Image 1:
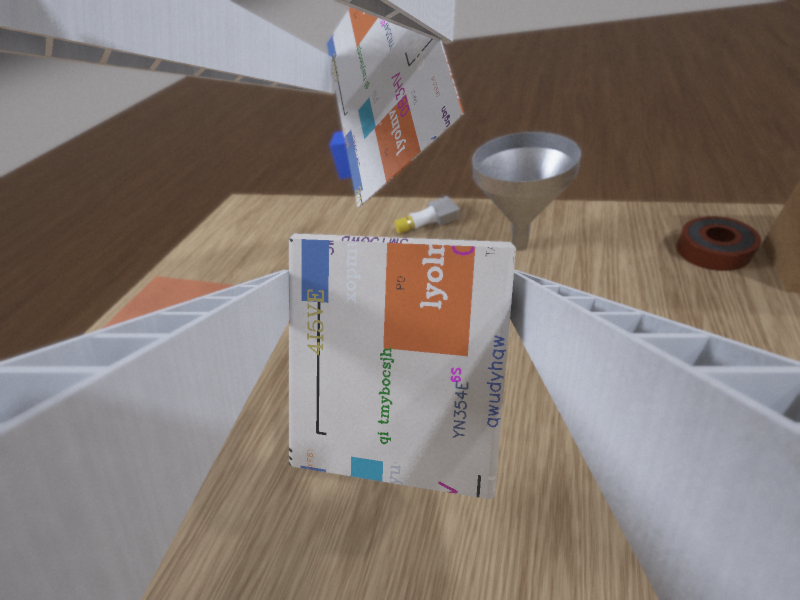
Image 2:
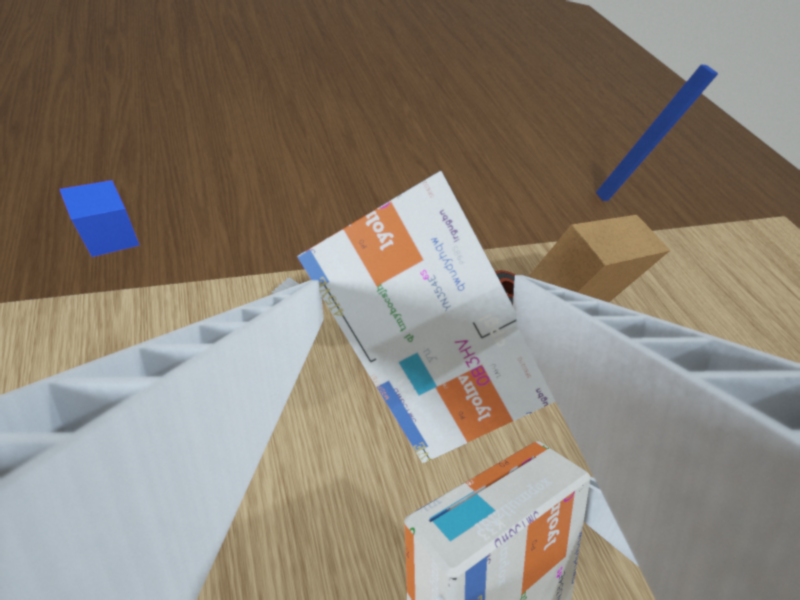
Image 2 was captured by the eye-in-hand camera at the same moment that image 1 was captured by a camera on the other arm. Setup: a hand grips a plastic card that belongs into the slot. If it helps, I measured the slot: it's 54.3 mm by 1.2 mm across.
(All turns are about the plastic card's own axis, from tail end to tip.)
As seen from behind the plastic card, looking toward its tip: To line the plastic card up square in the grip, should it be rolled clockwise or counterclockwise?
Counterclockwise
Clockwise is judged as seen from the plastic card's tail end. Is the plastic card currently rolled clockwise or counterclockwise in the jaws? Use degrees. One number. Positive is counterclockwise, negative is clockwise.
-2.0
